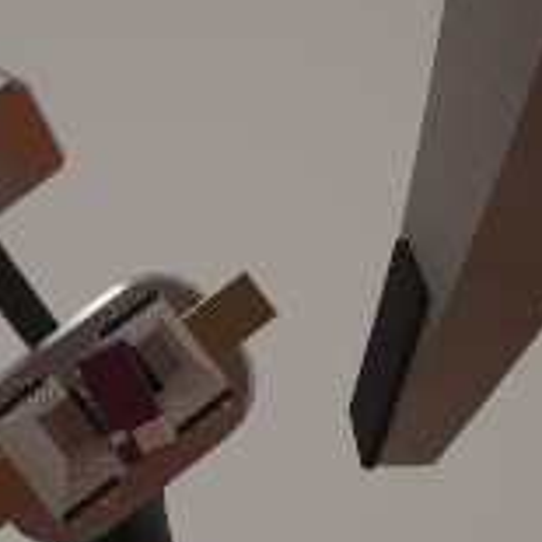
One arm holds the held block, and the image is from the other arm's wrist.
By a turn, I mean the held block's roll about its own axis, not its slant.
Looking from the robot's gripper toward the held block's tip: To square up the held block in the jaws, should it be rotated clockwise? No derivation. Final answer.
Yes
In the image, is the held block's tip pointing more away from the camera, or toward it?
Toward
